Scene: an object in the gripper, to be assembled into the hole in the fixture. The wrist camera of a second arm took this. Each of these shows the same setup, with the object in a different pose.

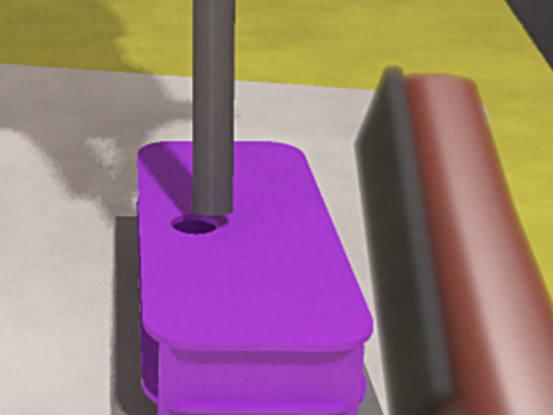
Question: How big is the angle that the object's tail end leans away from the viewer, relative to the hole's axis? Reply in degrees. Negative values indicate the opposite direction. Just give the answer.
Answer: 13
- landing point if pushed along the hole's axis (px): (212, 224)

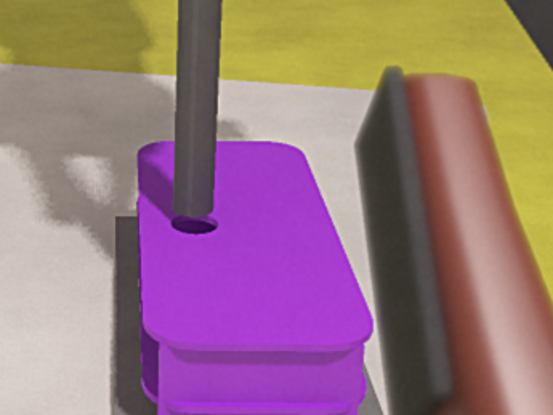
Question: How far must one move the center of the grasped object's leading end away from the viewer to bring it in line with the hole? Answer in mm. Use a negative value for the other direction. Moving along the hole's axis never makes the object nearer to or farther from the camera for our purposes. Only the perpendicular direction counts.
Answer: -1.4
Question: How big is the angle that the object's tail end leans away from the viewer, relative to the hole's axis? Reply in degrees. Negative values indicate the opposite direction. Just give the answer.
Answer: 0
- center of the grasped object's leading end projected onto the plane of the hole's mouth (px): (192, 221)

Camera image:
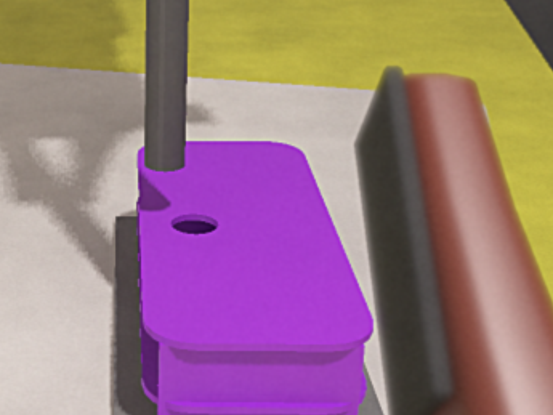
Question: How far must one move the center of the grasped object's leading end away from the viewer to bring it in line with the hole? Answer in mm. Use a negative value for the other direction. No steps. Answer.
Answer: -4.9
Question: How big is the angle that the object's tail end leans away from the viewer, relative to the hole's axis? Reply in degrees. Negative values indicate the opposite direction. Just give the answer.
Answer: 2
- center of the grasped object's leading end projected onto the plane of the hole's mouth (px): (163, 215)

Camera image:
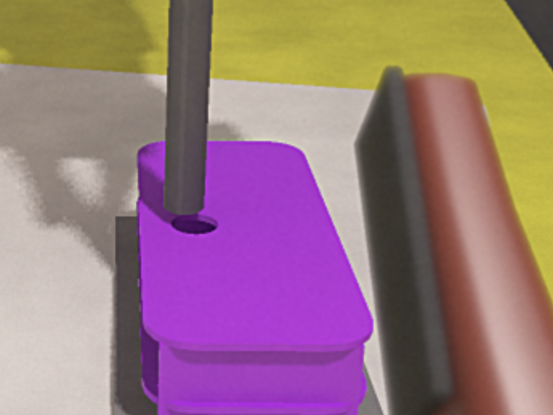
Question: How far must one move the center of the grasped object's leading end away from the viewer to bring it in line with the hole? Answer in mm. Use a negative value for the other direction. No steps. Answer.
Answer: -2.1
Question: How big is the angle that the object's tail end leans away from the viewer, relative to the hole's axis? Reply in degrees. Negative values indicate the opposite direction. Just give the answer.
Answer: -2
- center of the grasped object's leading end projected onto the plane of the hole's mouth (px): (183, 220)

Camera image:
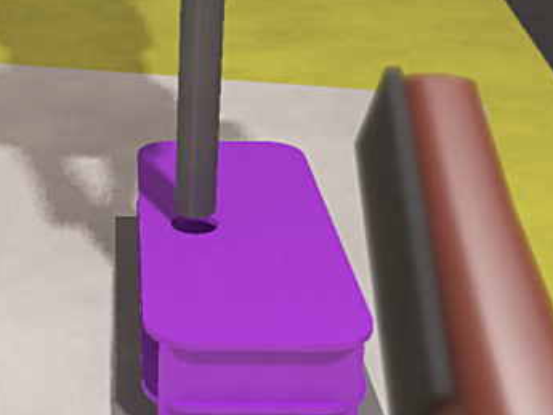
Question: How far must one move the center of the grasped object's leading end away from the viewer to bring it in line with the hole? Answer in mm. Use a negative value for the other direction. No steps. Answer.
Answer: 0.0
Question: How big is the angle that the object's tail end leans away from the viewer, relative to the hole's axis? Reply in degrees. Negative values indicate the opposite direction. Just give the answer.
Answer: 0
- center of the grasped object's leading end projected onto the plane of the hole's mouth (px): (194, 224)

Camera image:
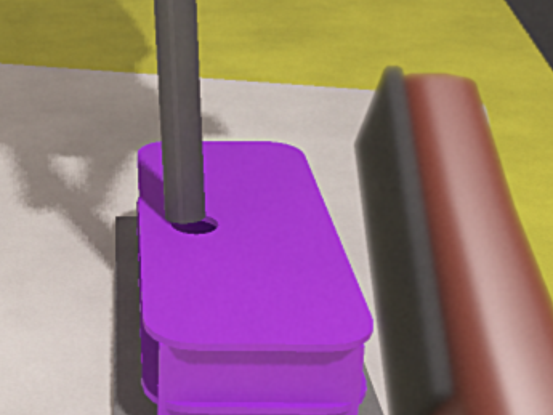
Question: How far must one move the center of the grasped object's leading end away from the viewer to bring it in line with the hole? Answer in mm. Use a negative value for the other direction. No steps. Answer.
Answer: -2.4
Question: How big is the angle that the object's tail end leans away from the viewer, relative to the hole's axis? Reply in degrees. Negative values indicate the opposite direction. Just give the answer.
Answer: 7
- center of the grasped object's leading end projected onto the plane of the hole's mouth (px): (185, 219)

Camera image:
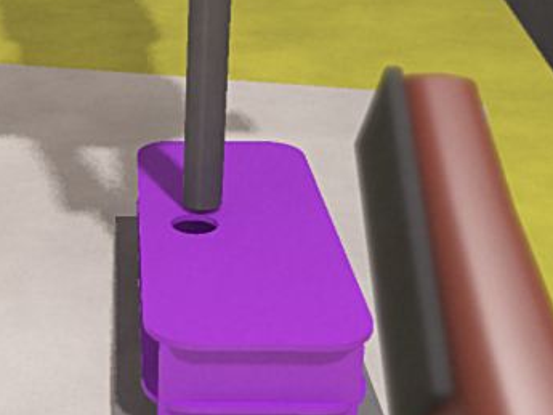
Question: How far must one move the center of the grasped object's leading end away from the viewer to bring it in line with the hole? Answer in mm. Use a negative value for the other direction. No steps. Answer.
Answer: -10.7
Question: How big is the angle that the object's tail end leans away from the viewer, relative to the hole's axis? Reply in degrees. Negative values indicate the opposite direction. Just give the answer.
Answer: 0
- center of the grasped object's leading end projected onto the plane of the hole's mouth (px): (201, 208)
